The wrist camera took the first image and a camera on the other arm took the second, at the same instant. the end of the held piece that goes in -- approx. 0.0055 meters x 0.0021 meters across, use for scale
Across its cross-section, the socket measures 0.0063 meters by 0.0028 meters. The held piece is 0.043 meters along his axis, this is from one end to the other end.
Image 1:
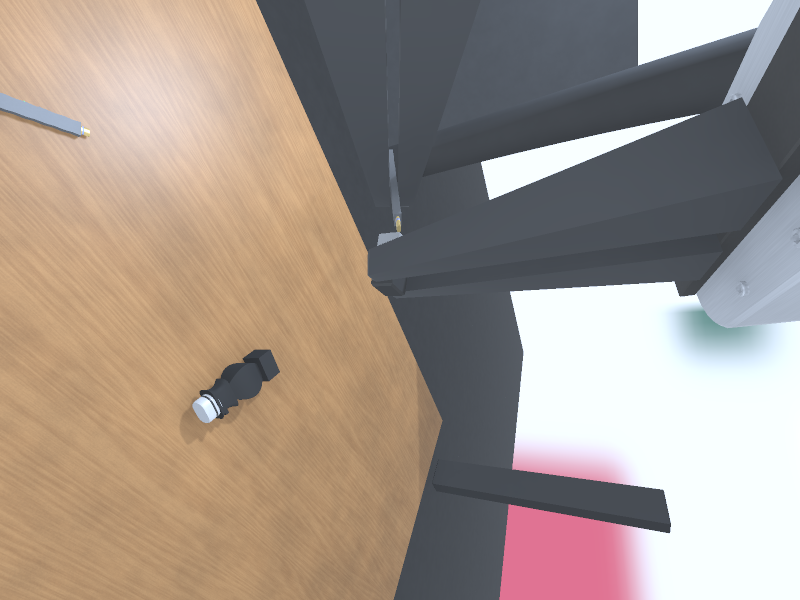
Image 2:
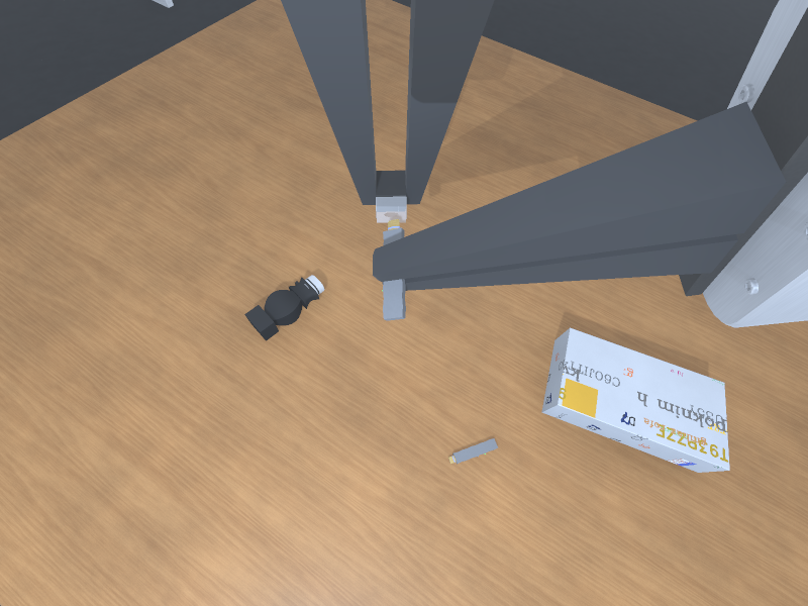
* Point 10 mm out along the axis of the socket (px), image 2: (391, 231)
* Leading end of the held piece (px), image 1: (398, 229)
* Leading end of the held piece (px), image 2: (393, 220)

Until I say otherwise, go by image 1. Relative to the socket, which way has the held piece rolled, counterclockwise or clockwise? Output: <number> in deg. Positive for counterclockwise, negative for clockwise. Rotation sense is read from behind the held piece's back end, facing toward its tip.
24

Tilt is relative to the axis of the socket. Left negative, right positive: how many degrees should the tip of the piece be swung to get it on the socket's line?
-13°
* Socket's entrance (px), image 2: (391, 214)
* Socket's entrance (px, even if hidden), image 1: (395, 240)
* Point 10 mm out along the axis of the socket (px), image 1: (398, 220)
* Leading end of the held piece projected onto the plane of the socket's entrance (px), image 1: (397, 239)
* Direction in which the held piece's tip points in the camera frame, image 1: [0.10, 0.91, -0.41]
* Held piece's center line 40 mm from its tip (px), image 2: (394, 310)

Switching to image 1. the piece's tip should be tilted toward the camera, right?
no

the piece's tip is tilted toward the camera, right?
yes
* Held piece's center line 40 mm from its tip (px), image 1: (390, 161)

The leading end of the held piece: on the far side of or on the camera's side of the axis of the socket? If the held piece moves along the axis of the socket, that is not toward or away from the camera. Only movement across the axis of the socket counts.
Camera's side

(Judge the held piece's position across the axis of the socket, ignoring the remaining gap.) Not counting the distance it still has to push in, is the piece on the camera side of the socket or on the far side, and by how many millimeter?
On the camera side, 1.5 mm.
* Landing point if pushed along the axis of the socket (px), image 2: (393, 212)

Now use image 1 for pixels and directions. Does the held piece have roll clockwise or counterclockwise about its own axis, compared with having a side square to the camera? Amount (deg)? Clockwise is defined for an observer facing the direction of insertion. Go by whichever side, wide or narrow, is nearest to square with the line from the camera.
Can't tell exactly from this view: probably between 18 deg clockwise and 19 deg counterclockwise. I'd look again from closer, or from another side.

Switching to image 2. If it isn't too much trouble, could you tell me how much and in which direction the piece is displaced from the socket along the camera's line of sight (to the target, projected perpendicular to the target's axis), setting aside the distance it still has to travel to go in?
1.3 mm toward the camera

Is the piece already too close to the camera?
Yes

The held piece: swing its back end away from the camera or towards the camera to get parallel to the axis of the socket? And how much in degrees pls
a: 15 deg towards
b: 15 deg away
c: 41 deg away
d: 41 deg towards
a

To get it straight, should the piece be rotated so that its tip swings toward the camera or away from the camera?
Away from the camera
